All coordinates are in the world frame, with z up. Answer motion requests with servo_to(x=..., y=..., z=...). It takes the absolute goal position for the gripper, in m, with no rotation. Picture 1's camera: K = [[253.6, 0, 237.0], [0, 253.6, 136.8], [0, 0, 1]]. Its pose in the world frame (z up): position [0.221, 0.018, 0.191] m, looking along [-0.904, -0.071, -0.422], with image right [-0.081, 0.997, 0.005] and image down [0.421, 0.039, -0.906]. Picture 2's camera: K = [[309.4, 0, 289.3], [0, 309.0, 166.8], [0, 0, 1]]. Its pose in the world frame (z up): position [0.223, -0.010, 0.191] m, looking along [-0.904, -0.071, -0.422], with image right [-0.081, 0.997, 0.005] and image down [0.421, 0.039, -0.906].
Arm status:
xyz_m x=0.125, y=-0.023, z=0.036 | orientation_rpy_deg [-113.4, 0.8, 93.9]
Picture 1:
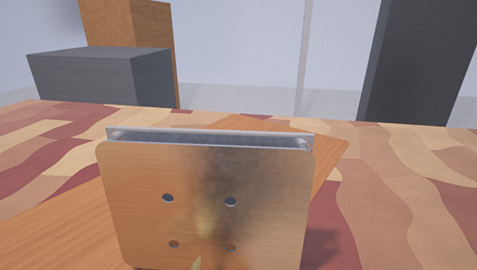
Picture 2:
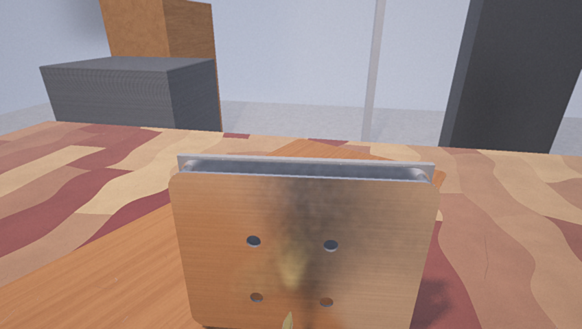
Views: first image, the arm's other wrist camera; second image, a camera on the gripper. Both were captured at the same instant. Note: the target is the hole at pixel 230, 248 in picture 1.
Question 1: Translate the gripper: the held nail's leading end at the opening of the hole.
servo_to(x=0.117, y=-0.001, z=0.037)

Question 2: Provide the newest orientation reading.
[-113.4, 0.8, 93.9]

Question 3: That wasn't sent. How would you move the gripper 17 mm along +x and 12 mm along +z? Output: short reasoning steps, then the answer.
Now at x=0.125, y=-0.023, z=0.036
Move by x=0.017, y=0.000, z=0.012
x: 0.125 + 0.017 = 0.142
y: -0.023 + 0.000 = -0.023
z: 0.036 + 0.012 = 0.048
So: servo_to(x=0.142, y=-0.023, z=0.048)
